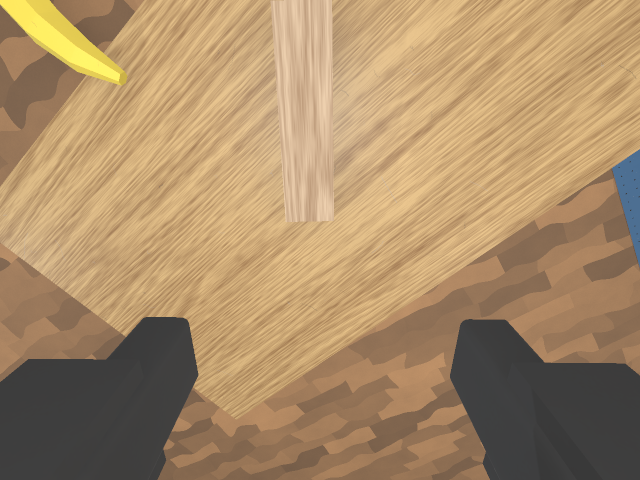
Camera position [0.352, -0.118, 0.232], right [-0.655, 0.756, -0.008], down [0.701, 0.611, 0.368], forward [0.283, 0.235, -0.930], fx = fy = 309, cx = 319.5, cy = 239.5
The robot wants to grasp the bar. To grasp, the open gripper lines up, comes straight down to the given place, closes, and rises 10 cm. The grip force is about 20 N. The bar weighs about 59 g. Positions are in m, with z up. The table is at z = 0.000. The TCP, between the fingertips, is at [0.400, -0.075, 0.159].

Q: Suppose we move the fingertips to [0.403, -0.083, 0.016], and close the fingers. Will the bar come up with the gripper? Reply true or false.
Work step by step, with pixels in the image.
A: Open fingertips: [259, 209] and [365, 210]
Their height above the table: 0.016 m
Way in: clear.
The fingers overlap it by 0.006 m from their tips.
Width at the pads: 0.034 m
Once gripped, the pads press on it head-on.
Weight: about 59 g
Center of mass: [306, 123], 0.058 m horizontally from the middle of where it's gripped
The pads can hold that.
Answer: true

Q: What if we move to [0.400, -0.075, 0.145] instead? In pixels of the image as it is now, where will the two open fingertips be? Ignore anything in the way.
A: [209, 321] and [438, 322]

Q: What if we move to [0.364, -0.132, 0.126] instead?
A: [141, 116] and [383, 117]

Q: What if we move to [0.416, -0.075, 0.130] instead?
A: [199, 323] and [393, 325]

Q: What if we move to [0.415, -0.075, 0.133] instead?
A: [199, 327] and [397, 328]

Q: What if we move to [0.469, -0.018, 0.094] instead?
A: [256, 394] and [384, 395]

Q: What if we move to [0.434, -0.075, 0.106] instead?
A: [197, 316] and [355, 317]

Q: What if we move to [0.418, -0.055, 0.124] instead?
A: [243, 343] and [421, 345]

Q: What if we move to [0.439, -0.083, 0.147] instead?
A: [131, 380] and [343, 382]
